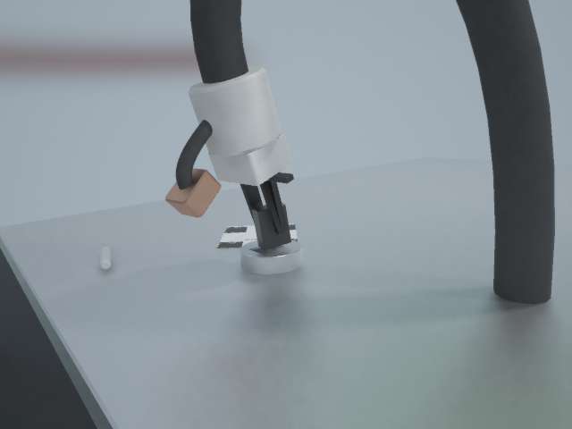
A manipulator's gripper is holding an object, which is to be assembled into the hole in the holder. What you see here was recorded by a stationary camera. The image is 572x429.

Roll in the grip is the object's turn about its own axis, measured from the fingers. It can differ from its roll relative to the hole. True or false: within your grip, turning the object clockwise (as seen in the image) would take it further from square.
True
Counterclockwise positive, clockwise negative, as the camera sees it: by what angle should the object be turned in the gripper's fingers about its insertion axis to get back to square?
21°
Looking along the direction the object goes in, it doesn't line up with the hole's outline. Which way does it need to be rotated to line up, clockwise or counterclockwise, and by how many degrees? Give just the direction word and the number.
counterclockwise 17
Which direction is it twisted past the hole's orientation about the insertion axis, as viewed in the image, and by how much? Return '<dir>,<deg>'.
clockwise,17
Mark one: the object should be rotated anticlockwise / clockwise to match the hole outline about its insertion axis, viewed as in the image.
anticlockwise
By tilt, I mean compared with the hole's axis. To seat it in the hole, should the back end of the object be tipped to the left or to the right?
right
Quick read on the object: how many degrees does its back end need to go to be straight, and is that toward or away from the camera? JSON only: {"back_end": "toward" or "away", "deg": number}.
{"back_end": "away", "deg": 4}
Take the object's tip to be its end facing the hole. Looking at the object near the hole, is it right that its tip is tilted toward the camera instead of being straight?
No
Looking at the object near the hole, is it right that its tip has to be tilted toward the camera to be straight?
Yes
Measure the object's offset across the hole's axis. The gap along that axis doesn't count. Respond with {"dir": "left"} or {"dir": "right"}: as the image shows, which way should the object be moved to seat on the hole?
{"dir": "left"}
